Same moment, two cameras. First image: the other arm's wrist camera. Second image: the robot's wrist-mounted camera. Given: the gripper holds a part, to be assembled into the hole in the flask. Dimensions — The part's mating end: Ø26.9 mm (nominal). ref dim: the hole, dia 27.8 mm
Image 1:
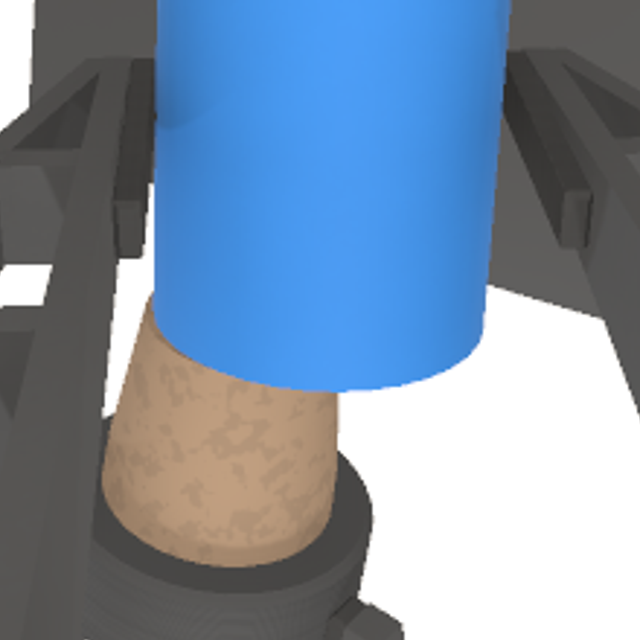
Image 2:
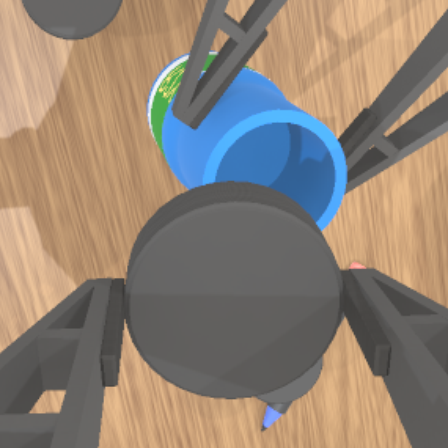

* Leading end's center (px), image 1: [243, 319]
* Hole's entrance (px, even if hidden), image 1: [317, 309]
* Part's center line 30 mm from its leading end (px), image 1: [209, 534]
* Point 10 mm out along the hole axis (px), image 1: [313, 398]
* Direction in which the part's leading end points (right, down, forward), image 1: [0.14, -0.93, -0.35]
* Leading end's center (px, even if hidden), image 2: [220, 233]
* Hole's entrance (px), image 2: [275, 184]
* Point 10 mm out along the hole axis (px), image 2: [288, 198]
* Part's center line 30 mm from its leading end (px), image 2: [231, 294]
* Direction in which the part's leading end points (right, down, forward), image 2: [-0.01, -0.43, 0.90]
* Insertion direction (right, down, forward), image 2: [-0.15, -0.42, 0.90]
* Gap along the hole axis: 0.8 cm
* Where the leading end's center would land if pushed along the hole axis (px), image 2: [212, 220]
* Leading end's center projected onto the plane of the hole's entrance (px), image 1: [245, 250]
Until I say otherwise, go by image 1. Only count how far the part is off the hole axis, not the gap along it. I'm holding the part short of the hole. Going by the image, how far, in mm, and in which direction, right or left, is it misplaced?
8 mm, left
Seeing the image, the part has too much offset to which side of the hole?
The left
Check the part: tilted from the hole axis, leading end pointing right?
Yes
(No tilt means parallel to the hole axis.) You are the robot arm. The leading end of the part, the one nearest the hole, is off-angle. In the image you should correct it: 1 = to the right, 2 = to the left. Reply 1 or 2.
2
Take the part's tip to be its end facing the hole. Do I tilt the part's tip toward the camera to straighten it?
No.
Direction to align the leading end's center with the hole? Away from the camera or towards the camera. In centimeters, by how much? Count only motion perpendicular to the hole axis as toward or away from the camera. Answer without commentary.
Towards, 1.4 cm
